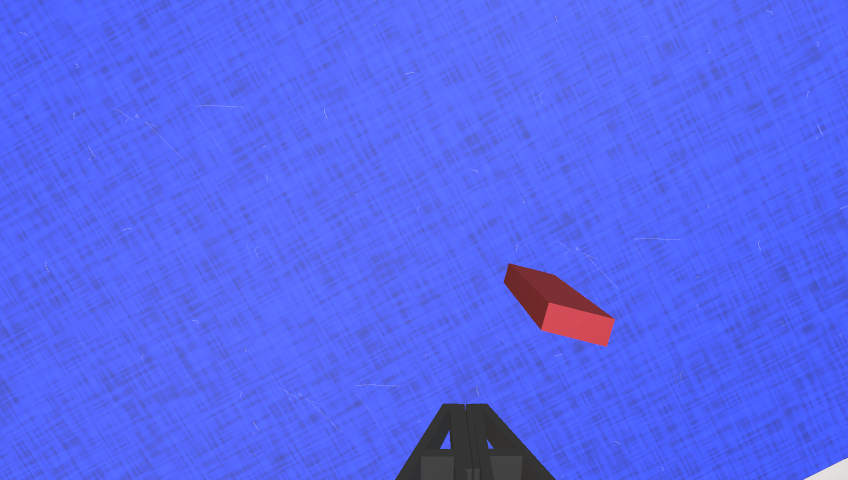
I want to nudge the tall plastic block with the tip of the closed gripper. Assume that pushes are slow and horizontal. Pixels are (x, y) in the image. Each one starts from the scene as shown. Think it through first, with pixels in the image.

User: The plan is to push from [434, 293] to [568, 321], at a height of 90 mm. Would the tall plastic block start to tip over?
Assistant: Center of mass: [548, 297]
The push is 90 mm up, and the edge of the base is 14 mm past the center of mass.
Tipping takes table friction over about 0.2, and most tables have more.
Answer: Yes

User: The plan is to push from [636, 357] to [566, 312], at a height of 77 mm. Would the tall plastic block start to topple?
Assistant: Center of mass: [548, 297]
The push is 77 mm up, and the edge of the base is 14 mm past the center of mass.
Tipping takes table friction over about 0.2, and most tables have more.
Answer: Yes.
